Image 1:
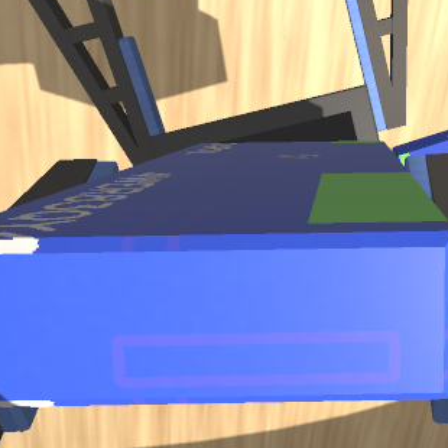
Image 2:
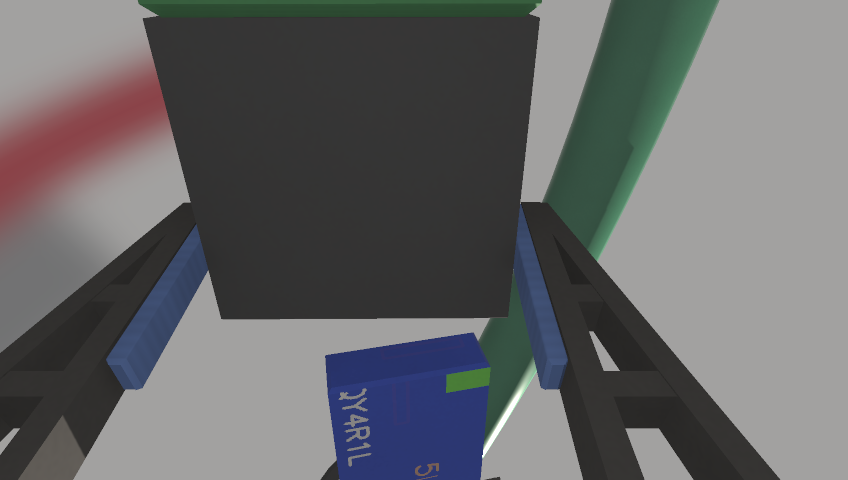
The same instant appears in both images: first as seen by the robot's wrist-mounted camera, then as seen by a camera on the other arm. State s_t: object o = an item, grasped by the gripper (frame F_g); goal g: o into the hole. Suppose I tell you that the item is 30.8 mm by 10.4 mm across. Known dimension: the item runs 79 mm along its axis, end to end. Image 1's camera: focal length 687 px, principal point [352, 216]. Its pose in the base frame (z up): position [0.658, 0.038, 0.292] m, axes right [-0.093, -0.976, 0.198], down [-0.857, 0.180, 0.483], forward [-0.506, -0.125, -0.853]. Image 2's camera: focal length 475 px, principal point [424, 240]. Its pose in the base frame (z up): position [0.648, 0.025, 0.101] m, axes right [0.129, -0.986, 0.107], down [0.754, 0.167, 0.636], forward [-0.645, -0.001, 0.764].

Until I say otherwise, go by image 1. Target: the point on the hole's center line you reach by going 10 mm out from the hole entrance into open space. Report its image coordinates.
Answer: [266, 174]
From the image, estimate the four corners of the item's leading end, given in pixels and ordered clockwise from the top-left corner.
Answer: [205, 147], [378, 144], [379, 196], [208, 199]
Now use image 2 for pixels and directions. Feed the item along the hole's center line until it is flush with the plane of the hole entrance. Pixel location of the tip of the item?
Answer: [404, 278]
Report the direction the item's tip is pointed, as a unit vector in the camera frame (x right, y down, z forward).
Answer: [0.00, -0.87, -0.49]
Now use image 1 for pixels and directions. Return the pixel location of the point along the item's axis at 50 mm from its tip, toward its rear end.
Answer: [255, 229]
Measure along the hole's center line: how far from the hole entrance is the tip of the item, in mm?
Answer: 18.5 mm
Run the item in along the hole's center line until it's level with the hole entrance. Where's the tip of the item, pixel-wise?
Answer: [300, 161]
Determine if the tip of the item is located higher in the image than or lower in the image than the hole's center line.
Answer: Higher
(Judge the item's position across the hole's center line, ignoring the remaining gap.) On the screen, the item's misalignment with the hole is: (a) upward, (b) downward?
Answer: (a) upward
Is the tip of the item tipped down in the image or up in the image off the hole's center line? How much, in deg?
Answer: 0 degrees
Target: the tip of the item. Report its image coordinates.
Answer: [293, 172]
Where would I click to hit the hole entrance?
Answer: [272, 169]
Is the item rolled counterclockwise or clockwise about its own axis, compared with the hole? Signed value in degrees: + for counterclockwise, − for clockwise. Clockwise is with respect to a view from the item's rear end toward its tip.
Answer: -13
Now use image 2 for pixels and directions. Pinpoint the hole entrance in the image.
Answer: [371, 278]
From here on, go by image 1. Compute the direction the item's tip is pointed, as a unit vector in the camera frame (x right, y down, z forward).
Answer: [-0.01, -0.18, 0.98]
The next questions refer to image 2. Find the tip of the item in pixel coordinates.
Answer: [406, 358]
